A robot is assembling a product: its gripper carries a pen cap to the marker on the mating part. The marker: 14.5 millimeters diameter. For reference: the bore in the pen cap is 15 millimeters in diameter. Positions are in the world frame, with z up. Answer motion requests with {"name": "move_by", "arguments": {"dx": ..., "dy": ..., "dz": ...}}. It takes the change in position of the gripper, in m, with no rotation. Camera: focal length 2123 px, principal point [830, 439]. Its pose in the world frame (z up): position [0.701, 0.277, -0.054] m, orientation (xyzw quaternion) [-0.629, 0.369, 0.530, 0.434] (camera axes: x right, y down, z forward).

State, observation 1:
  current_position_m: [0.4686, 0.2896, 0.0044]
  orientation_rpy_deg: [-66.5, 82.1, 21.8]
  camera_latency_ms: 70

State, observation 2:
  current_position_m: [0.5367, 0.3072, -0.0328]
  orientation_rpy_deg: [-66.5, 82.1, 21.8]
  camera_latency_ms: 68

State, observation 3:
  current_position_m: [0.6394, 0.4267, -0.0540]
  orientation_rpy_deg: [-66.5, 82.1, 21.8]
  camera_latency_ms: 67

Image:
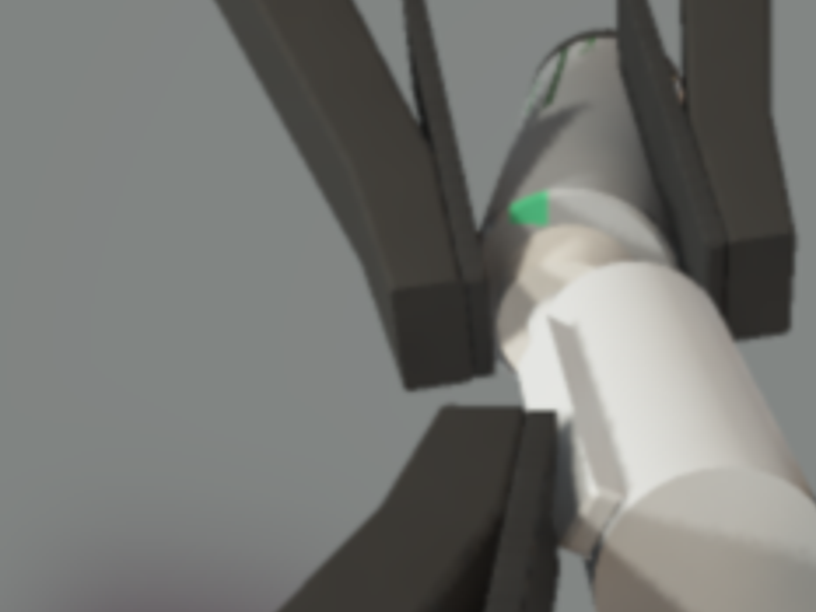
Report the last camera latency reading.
67 ms
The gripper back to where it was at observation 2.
{"name": "move_by", "arguments": {"dx": -0.1027, "dy": -0.1195, "dz": 0.0212}}
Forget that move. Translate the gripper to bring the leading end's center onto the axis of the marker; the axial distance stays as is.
{"name": "move_by", "arguments": {"dx": -0.0011, "dy": -0.0003, "dz": 0.0063}}
